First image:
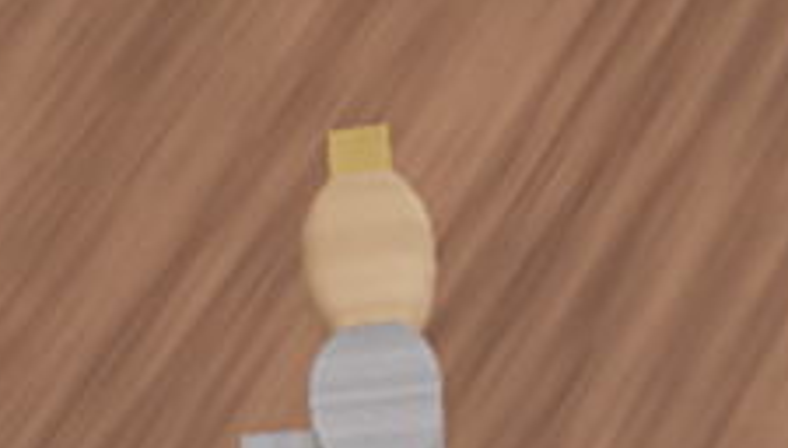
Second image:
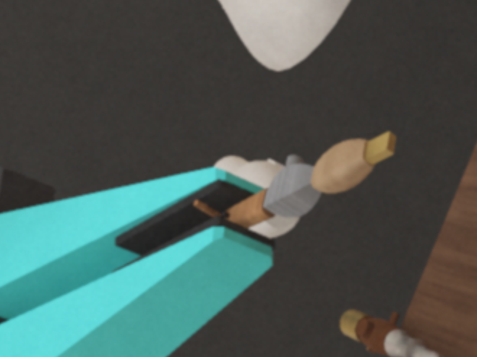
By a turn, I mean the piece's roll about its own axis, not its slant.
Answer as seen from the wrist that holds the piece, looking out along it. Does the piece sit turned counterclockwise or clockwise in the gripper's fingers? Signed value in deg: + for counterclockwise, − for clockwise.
11
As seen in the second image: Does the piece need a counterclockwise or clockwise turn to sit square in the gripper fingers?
Counterclockwise
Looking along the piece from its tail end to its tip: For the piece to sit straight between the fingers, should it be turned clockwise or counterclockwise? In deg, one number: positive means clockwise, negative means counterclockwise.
11
